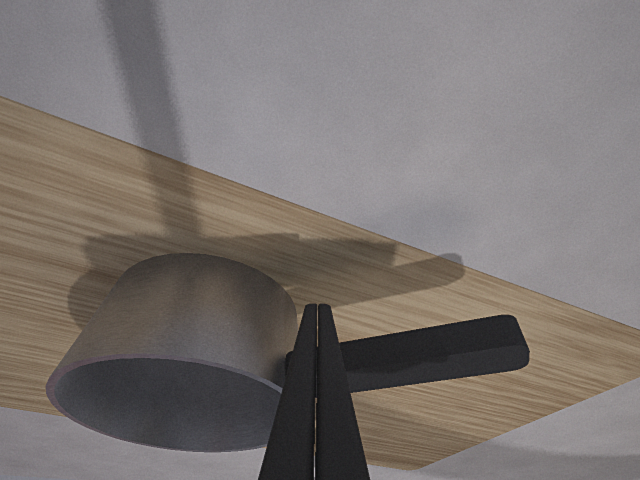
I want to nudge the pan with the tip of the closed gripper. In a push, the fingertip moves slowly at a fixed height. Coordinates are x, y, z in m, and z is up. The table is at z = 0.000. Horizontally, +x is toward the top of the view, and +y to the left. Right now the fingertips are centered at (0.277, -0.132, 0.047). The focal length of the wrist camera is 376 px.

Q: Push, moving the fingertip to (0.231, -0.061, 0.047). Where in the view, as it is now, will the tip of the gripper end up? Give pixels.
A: (165, 362)

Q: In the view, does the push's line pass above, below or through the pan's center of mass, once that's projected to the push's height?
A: Above it

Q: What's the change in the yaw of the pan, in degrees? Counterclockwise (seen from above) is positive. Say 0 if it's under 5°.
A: 27
